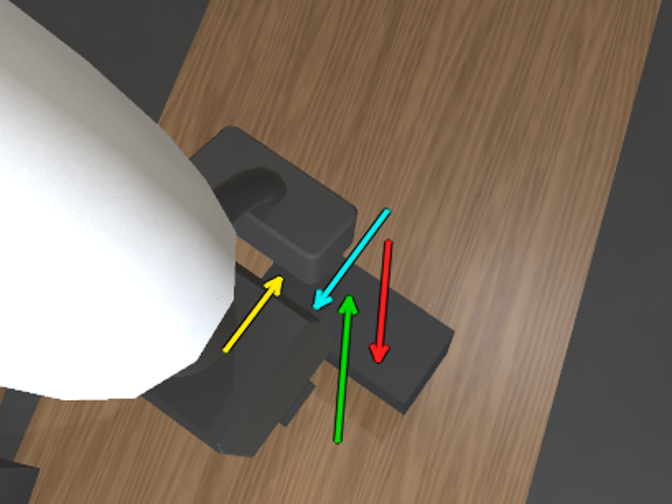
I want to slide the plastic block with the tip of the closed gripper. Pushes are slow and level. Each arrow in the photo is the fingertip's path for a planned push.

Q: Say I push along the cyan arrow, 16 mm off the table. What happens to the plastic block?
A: It slides, and turns counterclockwise by about 25° (seen from above).
